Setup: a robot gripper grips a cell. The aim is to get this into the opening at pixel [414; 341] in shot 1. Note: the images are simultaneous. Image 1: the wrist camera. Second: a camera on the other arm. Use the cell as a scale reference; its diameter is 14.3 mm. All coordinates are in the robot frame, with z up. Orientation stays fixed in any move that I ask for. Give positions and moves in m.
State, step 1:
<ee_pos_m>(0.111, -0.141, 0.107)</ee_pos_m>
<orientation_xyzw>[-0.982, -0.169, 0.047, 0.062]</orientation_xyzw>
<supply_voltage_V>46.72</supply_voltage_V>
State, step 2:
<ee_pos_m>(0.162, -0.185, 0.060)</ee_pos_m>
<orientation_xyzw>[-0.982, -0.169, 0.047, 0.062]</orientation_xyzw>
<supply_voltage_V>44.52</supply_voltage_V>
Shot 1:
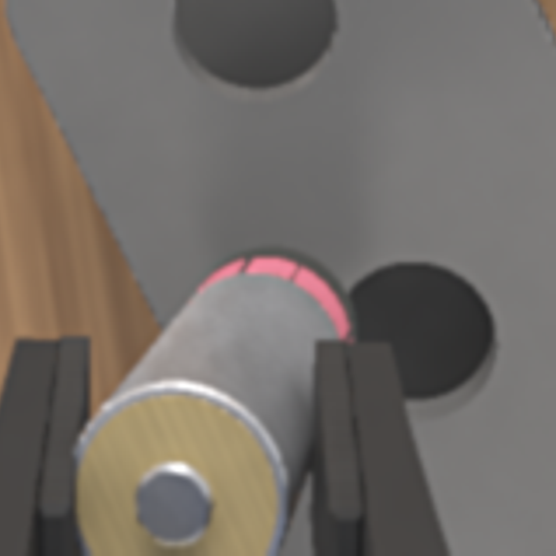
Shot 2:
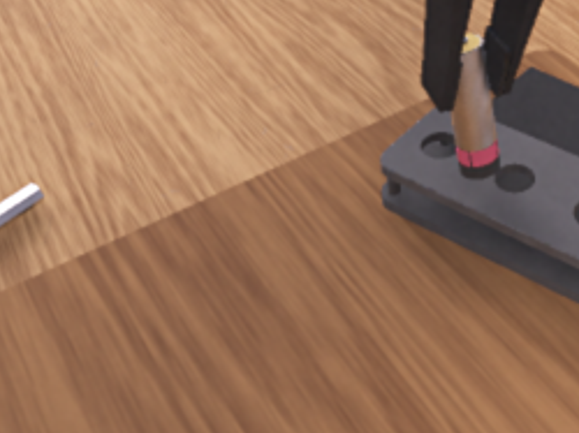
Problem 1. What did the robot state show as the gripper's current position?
(0.162, -0.185, 0.060)
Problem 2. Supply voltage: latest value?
44.52 V
